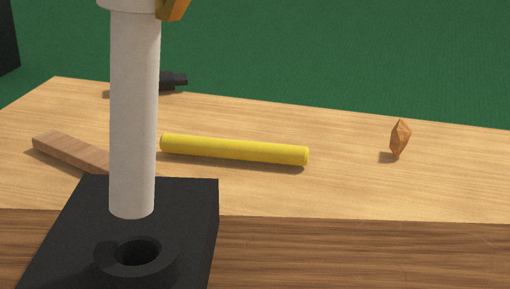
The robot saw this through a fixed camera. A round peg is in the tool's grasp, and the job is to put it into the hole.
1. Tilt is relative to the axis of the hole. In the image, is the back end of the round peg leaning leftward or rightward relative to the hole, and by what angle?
Rightward, 6°
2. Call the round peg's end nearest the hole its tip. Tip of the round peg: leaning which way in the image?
Left
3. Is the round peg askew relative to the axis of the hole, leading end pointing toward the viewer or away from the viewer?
Toward
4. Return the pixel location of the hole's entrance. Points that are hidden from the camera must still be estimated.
(136, 250)
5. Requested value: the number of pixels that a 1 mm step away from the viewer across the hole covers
1.7
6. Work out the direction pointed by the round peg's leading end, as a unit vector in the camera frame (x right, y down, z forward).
[-0.10, 0.91, 0.39]
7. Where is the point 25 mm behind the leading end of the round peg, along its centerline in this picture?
(133, 142)
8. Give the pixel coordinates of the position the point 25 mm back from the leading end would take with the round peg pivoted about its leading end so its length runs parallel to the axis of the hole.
(124, 144)
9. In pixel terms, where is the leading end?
(131, 210)
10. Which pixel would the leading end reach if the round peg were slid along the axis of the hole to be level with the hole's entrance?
(134, 243)
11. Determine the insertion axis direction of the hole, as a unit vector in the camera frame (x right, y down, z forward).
[-0.01, 0.89, 0.45]
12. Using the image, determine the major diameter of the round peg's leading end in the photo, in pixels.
39
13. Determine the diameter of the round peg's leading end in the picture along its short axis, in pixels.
19
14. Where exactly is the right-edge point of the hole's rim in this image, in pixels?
(158, 247)
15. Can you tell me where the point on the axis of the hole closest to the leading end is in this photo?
(133, 216)
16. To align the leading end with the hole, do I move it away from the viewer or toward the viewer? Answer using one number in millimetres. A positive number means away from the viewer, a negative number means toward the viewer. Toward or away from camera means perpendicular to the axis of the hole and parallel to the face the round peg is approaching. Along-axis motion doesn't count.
-4.1
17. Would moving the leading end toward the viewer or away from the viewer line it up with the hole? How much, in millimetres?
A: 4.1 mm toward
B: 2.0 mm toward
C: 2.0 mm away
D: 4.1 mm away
A
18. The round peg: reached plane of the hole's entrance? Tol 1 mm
No
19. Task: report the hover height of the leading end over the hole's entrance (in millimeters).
13.9
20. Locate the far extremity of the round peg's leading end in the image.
(130, 200)
